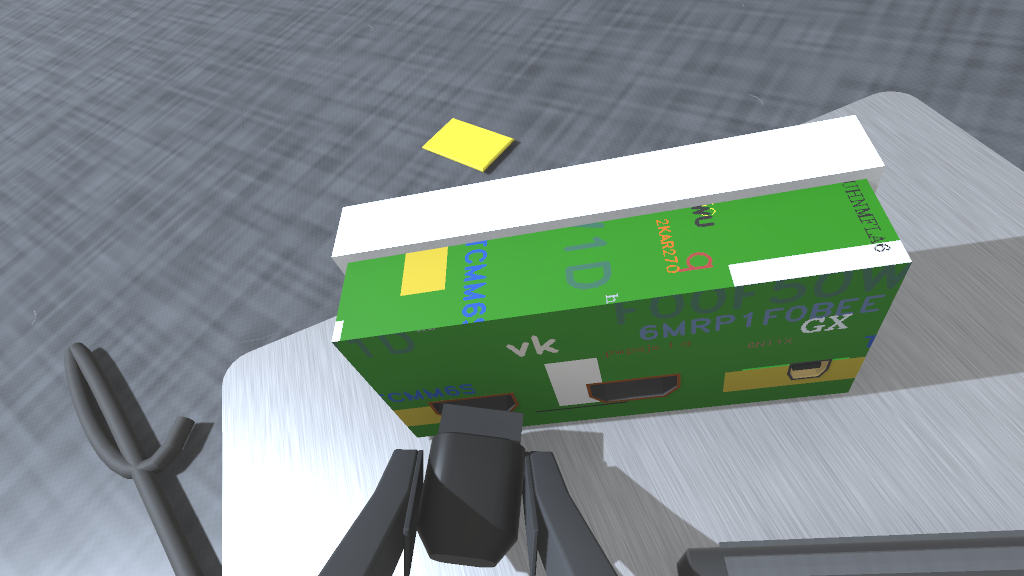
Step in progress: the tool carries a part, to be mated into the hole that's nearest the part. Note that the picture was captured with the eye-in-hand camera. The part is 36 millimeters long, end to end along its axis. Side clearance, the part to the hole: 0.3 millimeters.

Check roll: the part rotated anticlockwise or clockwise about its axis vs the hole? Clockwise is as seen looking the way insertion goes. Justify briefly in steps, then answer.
Across its tip, its midline runs from x=444, y=410 to x=522, y=419
Matched to the hole, that would run from x=446, y=415 to x=521, y=415
So it's rolled about 17° clockwise
=> clockwise

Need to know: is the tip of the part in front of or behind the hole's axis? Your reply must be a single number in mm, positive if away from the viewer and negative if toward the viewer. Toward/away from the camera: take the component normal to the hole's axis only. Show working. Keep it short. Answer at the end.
Tip at x=483, y=415, hole at x=475, y=407
Gap along the axis ≈ 2.5 mm
Pushed straight in, it lands at x=483, y=406
Its miss has a component of 0.9 px toward the viewer
Scale that way ≈ 1.64 px/mm
Offset = 0.9 / 1.64 = 0.5 mm
=> -0.5

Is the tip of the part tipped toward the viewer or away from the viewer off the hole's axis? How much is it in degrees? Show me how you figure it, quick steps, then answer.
If it were straight, the part would be seen about 65° from end-on
It's seen about 67° from end-on
Its back end leans 67 - 65 = 2° away from the viewer, so its tip points toward the viewer
=> toward, 2°

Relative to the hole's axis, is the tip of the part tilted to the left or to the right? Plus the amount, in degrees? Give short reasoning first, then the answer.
Tip at x=483, y=415
30 mm back along its center line: x=466, y=532
If it were straight, that would be at x=480, y=532
The difference has a component of 14.2 px to the left
At about 4.22 px/mm, that's 14.2 / 4.22 = 3.4 mm
Its back end leans asin(3.4 / 30) = 7° that way, so its tip points to the right
=> right, 7°
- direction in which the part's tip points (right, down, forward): [0.10, -0.80, 0.59]
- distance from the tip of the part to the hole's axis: 2.1 mm
